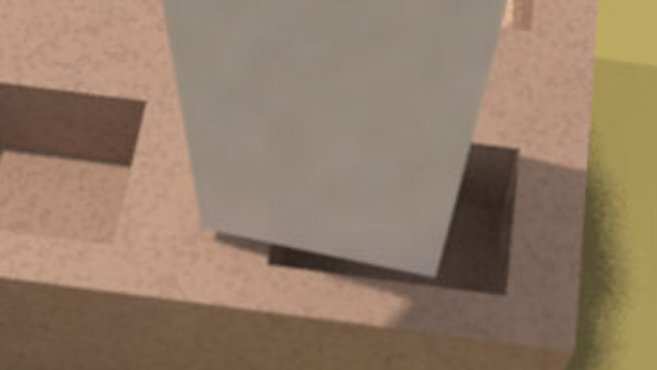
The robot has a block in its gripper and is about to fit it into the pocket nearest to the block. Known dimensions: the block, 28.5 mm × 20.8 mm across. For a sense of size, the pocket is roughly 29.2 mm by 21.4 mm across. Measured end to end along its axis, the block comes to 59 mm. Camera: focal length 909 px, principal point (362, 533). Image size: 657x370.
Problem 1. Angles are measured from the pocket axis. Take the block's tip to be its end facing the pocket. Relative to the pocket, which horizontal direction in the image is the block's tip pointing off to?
Left
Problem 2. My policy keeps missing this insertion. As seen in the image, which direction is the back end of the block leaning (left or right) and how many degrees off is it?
Right, 2 degrees
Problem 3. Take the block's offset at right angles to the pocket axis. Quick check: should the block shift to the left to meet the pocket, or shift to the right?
It should shift to the right.
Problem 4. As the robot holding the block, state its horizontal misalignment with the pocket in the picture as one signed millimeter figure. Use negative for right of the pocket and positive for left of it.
+7.7 mm
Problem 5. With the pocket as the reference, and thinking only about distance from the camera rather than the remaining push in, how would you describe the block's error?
Further from the camera than the target
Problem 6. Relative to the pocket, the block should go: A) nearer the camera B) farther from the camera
A
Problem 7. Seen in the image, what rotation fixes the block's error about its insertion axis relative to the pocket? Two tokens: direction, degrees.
anticlockwise 4
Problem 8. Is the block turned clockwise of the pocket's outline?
Yes.
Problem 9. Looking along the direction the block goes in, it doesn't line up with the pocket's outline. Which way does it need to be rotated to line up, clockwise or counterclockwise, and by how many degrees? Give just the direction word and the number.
counterclockwise 4
